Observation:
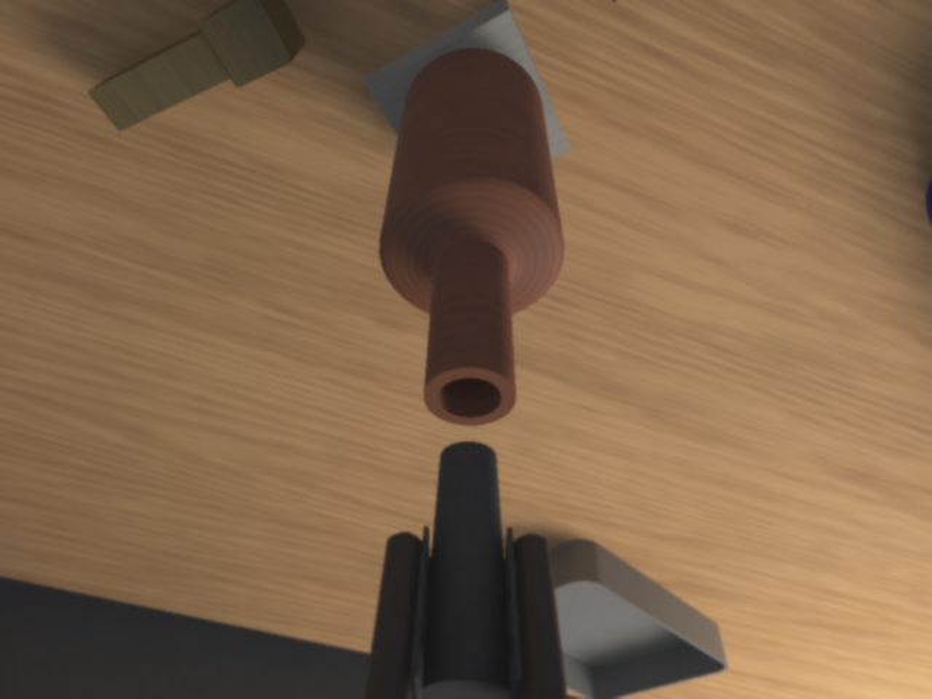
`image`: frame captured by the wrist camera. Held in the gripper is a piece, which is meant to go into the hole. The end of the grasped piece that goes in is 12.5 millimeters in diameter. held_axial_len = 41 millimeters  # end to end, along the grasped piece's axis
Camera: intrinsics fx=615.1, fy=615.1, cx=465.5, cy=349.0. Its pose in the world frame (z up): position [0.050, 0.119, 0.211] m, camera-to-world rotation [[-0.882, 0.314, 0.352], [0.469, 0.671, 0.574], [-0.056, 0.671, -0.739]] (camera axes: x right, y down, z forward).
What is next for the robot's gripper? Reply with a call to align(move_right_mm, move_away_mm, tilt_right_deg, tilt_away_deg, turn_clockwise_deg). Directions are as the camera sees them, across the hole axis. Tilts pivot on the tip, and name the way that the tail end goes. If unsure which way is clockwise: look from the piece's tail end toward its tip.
align(0.1, 0.3, 0, 0, 0)

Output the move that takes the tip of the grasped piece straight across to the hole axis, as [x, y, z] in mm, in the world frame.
[0.0, 0.3, 0.0]

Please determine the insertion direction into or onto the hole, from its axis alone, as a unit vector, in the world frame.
[0.00, -0.09, -1.00]

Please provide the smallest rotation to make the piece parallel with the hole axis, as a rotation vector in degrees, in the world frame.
[0, 0, 0]

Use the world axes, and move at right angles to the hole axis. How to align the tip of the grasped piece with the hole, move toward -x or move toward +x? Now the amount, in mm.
0.0 mm

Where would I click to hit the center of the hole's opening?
x=469, y=398

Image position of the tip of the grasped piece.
x=468, y=457

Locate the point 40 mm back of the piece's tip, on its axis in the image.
x=466, y=688

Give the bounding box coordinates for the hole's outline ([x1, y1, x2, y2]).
[438, 377, 501, 417]

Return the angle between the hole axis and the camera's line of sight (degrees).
51°

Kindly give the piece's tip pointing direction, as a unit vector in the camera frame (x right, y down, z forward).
[0.01, -0.73, 0.68]

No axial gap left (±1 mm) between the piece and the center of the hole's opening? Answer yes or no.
no

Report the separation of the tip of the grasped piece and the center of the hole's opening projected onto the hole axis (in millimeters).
14.6 mm

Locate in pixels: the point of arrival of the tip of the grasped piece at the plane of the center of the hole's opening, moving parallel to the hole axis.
x=469, y=397
